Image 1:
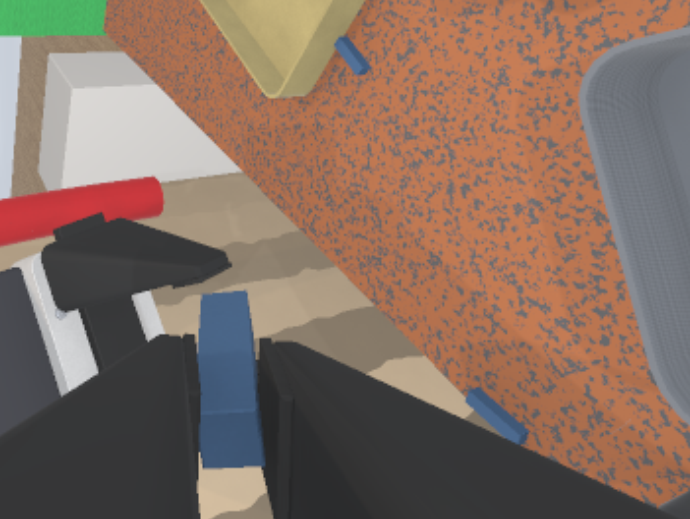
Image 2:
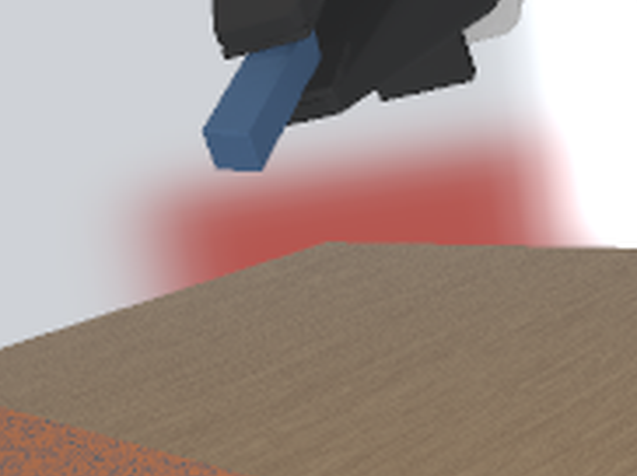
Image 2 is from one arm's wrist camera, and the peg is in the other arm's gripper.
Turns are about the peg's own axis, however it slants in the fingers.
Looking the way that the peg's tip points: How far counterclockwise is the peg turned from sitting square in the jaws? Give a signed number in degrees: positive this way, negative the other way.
11
